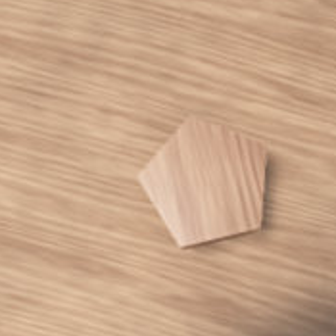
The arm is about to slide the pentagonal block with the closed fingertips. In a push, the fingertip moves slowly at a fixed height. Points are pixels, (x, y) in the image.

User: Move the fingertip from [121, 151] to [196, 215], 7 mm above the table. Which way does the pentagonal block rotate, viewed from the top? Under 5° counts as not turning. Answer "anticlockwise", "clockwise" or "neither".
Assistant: anticlockwise
